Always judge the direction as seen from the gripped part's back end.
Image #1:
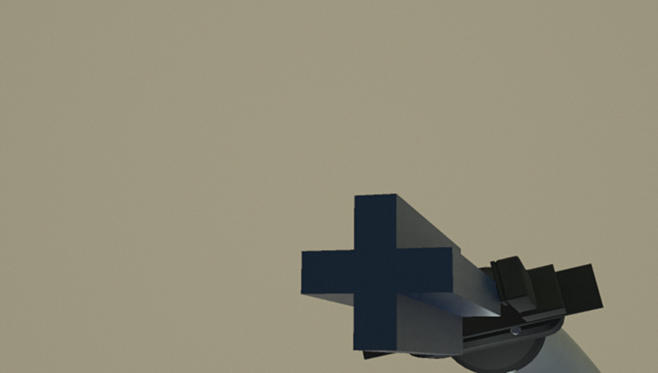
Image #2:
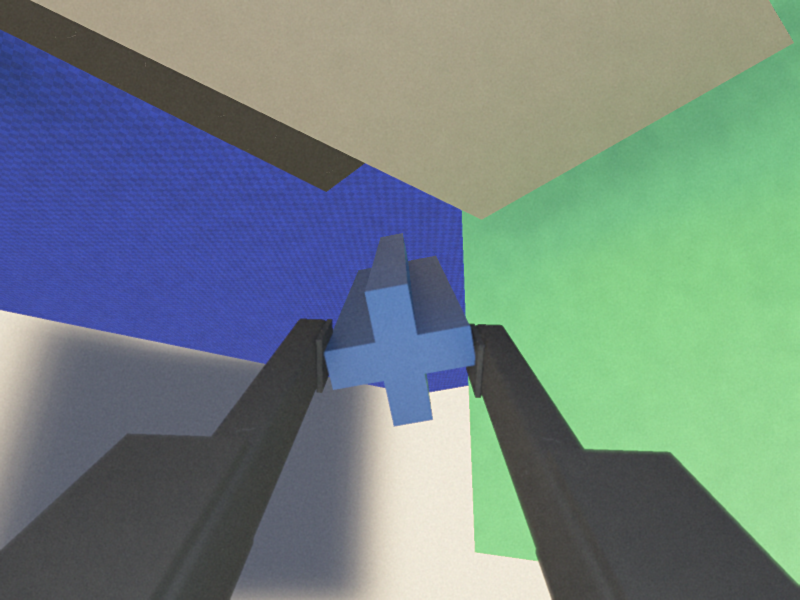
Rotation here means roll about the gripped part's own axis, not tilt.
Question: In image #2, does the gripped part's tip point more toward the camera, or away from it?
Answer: Away
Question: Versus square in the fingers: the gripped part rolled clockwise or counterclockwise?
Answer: Counterclockwise
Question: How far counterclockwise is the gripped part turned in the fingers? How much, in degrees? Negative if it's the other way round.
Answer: +12
